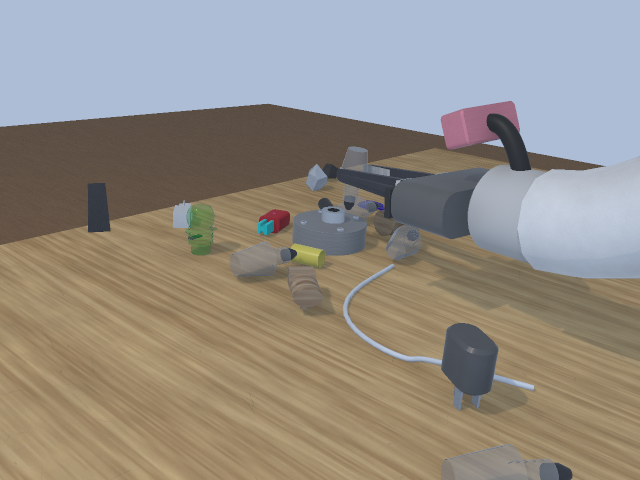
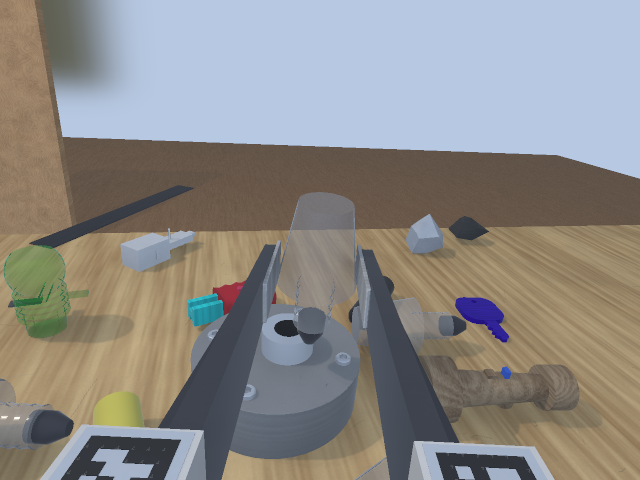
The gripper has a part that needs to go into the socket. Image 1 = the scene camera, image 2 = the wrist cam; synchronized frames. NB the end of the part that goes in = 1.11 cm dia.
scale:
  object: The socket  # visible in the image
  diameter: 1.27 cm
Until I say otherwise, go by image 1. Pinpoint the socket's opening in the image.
(333, 209)
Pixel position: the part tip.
(348, 209)
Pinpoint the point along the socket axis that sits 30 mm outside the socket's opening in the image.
(335, 181)
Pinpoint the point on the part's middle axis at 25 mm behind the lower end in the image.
(352, 185)
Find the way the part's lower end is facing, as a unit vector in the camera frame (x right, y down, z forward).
[-0.14, 0.91, 0.38]
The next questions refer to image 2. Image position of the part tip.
(309, 340)
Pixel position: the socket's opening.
(288, 328)
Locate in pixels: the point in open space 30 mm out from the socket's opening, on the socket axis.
(291, 268)
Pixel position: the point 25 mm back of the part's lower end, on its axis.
(315, 290)
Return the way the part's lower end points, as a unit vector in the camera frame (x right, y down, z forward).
[-0.11, 0.88, 0.46]
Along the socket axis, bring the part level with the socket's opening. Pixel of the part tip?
(308, 345)
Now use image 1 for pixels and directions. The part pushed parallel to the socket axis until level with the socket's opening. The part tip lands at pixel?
(347, 211)
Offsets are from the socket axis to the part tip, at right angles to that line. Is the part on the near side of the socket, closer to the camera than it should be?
Yes
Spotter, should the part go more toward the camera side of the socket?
No
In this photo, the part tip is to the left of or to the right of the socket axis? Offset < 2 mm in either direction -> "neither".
right
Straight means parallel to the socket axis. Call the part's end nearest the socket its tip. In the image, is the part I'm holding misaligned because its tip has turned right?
No
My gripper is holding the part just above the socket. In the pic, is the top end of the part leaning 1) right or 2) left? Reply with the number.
1
